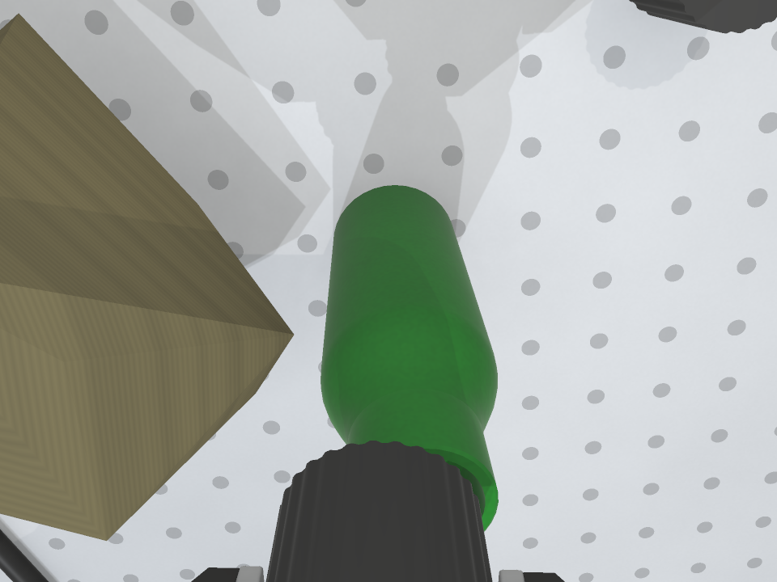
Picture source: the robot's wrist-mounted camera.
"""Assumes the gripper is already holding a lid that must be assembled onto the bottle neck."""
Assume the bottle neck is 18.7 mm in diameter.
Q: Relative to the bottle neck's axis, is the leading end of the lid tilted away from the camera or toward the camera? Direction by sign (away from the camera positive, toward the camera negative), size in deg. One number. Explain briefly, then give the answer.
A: If it were straight, the lid would be seen about 46° from end-on
It's seen about 46° from end-on
Its tail end leans 46 - 46 = 0°
So: 0

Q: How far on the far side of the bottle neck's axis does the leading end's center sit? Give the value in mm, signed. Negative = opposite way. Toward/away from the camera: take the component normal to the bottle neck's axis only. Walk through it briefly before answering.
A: Leading end at (380, 519), bottle neck at (422, 506)
Gap along the axis ≈ 2.7 mm
Pushed straight on, it lands at (379, 502)
Its miss has a component of 6.4 px toward the camera
Scale that way ≈ 6.14 px/mm
Offset = 6.4 / 6.14 = 1.0 mm
So: -1.0

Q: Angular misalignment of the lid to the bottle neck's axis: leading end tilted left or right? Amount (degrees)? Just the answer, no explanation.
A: Right, 2 degrees
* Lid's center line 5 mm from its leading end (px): (379, 553)
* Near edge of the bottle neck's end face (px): (419, 446)
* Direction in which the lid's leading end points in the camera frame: [0.01, -0.45, 0.89]
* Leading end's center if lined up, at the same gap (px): (424, 523)
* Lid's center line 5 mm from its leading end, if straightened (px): (381, 553)
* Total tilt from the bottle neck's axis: 2 degrees
